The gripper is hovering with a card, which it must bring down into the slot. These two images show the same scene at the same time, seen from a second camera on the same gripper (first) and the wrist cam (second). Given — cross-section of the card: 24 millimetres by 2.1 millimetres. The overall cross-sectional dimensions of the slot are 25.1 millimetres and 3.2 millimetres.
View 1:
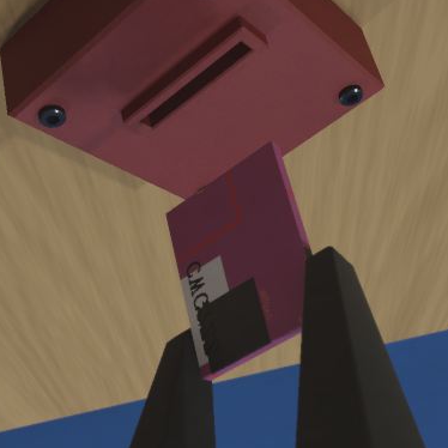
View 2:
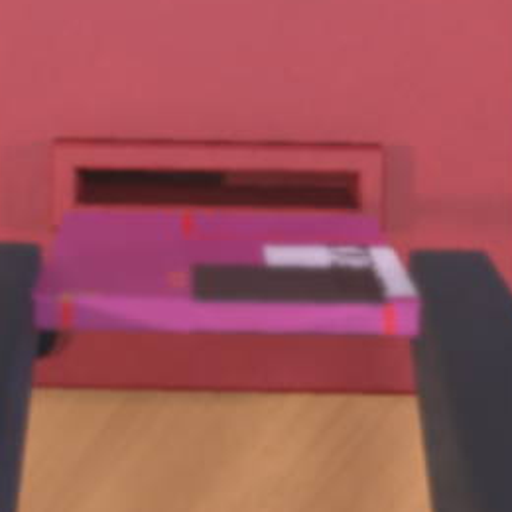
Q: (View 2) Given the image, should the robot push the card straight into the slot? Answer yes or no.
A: Yes. It's lined up and straight, so push it straight in.
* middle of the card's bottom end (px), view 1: (219, 179)
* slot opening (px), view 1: (194, 88)
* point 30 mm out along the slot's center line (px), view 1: (230, 225)
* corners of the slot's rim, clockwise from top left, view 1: (140, 122), (241, 42), (252, 51), (152, 129)
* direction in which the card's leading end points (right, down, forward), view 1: [-0.23, -0.87, 0.44]
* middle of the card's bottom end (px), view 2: (219, 226)
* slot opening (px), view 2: (217, 189)
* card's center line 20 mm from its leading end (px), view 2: (223, 278)
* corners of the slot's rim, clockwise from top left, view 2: (75, 169), (359, 174), (358, 209), (75, 204)
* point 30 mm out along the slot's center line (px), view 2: (220, 254)
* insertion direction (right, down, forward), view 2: [0.02, -0.05, 1.00]
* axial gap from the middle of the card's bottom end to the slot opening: 21 mm
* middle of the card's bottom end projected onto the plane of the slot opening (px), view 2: (217, 185)
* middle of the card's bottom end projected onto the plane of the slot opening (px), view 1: (195, 88)
